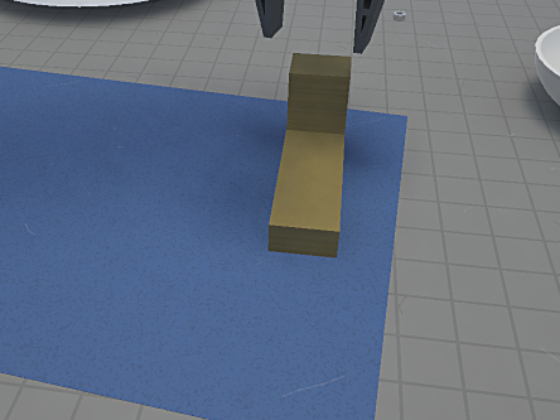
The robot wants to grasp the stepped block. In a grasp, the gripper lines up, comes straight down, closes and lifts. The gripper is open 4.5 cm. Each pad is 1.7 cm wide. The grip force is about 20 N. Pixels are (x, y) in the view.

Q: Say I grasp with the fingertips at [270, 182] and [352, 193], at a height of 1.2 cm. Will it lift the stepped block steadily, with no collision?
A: Yes
